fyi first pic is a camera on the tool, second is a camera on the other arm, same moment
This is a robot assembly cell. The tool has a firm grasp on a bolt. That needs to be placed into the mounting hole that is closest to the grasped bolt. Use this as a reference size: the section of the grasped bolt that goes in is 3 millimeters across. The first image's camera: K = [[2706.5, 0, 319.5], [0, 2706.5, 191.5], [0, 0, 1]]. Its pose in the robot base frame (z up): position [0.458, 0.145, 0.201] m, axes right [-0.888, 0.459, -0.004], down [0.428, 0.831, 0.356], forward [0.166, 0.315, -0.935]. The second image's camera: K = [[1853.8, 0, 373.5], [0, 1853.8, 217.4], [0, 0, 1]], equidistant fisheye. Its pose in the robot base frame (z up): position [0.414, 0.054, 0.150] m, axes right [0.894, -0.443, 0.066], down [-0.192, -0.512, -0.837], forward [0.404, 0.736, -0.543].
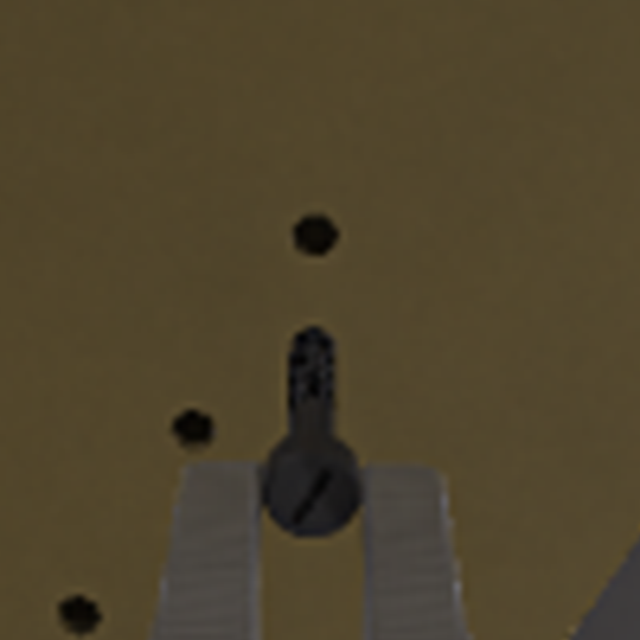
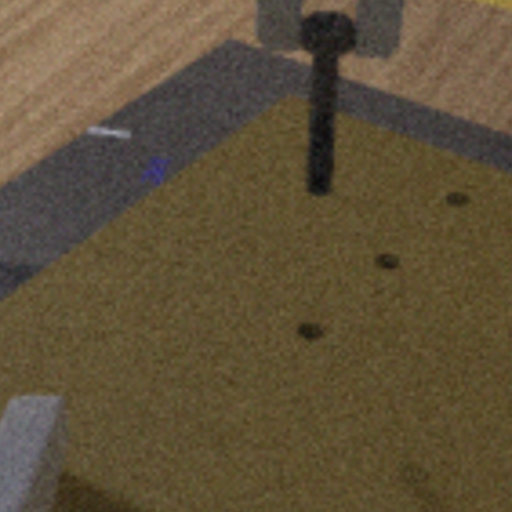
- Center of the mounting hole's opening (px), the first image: (314, 235)
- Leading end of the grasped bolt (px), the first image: (312, 347)
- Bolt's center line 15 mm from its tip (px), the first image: (312, 451)
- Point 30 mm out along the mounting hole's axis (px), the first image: (312, 419)
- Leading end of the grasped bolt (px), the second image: (318, 189)
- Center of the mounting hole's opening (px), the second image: (310, 330)
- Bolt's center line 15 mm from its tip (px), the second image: (325, 70)
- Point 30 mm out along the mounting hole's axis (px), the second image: (323, 105)
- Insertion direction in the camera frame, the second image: [-0.07, 0.84, 0.54]
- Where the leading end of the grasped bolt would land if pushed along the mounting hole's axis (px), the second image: (310, 330)
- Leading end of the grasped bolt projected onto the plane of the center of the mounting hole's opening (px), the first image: (314, 235)
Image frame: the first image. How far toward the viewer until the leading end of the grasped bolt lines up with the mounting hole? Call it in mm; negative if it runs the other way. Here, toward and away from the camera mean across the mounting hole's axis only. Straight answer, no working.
0.0
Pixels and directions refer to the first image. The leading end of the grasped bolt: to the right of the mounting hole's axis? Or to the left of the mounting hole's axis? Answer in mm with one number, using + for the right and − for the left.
0.0
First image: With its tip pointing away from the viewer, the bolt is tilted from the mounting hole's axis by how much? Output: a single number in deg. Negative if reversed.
0
